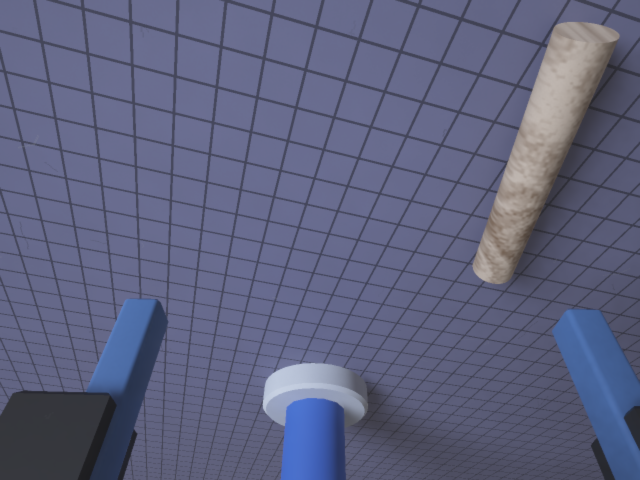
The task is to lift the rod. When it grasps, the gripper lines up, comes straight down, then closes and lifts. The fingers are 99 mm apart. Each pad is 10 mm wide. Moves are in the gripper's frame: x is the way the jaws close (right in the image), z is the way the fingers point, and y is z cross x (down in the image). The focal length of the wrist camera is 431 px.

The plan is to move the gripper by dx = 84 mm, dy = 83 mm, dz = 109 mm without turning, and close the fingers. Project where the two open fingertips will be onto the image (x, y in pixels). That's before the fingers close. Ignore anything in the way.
(401, 245) and (576, 249)

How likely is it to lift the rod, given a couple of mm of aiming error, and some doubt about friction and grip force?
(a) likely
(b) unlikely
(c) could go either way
a

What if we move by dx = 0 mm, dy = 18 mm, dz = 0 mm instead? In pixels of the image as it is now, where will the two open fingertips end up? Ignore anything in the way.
(180, 346) and (531, 355)

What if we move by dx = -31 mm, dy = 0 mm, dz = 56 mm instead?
(121, 176) and (407, 183)

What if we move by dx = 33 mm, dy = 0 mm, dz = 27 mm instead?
(301, 239) and (635, 246)

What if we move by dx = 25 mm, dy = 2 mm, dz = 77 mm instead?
(287, 150) and (545, 155)
